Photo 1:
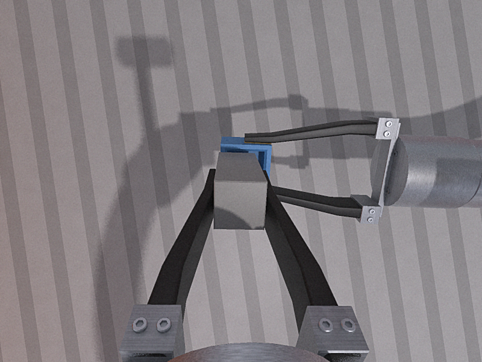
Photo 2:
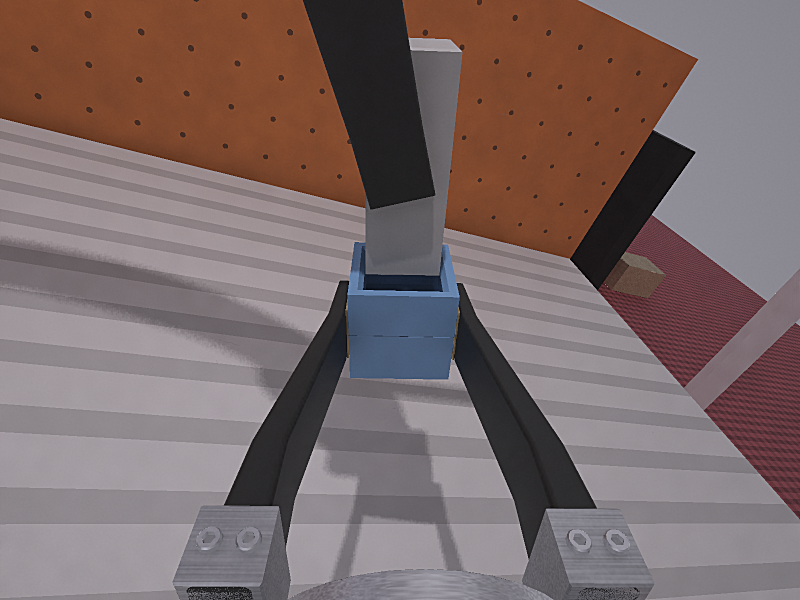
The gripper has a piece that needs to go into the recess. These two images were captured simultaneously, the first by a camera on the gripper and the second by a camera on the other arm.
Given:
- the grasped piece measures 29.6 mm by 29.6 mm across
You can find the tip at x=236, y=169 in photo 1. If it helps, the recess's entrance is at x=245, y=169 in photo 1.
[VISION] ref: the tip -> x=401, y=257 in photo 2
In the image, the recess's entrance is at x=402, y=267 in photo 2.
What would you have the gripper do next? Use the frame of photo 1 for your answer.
Shift the piece 7.6 mm to the right. Then guide it straight in.
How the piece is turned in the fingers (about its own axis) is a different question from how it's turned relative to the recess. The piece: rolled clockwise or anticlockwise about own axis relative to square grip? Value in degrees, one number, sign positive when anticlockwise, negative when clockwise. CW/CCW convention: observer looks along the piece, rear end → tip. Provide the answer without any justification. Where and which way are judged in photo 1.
0
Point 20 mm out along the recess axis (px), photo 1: x=246, y=176
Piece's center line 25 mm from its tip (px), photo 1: x=237, y=178
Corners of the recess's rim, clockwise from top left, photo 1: x=227, y=150, x=264, y=152, x=262, y=187, x=226, y=186
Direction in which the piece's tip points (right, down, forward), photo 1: [-0.04, -0.29, 0.96]
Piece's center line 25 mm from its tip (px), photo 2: x=404, y=203
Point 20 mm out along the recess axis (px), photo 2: x=404, y=223
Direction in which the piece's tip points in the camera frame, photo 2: [-0.04, 0.82, 0.57]
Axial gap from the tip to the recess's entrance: 0.1 mm
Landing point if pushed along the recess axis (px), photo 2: x=401, y=258
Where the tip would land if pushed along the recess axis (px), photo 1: x=236, y=169
